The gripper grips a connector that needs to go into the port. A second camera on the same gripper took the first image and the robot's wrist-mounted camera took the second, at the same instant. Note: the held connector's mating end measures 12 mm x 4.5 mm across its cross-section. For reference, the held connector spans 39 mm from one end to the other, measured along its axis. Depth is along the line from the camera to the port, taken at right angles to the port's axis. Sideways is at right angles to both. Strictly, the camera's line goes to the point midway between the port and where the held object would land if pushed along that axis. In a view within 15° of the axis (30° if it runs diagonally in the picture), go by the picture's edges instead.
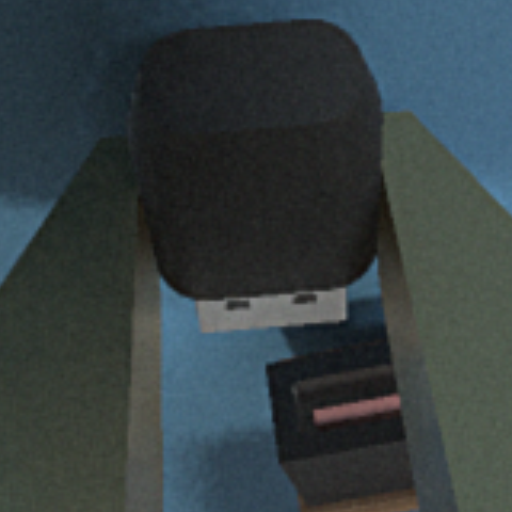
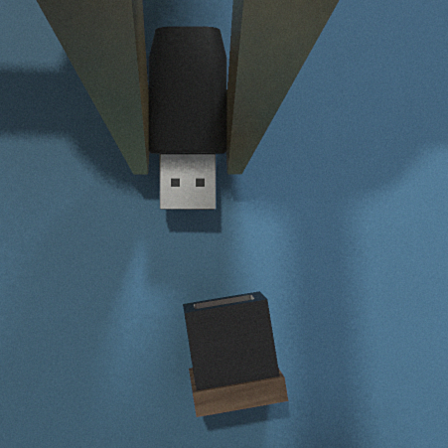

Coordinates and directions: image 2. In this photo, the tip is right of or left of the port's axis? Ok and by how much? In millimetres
Left, 5 mm
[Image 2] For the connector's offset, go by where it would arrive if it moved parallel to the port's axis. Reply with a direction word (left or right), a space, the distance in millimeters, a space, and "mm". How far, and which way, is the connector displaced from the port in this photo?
left 5 mm
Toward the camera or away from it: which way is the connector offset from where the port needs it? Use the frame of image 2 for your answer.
Away
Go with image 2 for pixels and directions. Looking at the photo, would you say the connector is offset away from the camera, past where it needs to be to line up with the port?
Yes
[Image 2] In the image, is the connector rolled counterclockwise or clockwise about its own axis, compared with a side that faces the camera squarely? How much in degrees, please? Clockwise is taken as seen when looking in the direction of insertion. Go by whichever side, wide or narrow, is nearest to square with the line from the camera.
0°
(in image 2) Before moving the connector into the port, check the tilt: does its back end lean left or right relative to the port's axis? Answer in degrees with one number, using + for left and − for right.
-9
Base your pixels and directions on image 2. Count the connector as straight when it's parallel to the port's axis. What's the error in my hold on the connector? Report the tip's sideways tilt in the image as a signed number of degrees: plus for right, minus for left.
-9°
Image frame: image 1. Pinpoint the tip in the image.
(271, 302)
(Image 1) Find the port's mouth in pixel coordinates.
(363, 396)
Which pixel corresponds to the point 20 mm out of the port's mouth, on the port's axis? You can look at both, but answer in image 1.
(328, 320)
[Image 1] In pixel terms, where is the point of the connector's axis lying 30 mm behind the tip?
(256, 137)
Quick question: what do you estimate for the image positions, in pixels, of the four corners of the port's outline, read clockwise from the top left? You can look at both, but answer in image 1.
(292, 382), (427, 357), (436, 409), (299, 435)
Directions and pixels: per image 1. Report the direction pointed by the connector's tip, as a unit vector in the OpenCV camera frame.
[0.01, 0.38, 0.93]
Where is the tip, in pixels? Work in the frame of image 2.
(187, 209)
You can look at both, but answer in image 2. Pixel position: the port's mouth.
(223, 301)
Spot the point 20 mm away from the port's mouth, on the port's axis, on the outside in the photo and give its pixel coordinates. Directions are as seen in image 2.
(209, 207)
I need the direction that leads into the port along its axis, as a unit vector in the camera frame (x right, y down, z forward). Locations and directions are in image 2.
[0.15, 0.99, -0.03]
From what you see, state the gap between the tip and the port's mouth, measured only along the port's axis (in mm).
20 mm
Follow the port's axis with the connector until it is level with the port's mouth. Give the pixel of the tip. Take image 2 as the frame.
(202, 302)
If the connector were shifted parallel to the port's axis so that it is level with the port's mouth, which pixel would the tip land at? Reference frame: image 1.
(312, 380)
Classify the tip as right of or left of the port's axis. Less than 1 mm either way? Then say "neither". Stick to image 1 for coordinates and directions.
Left
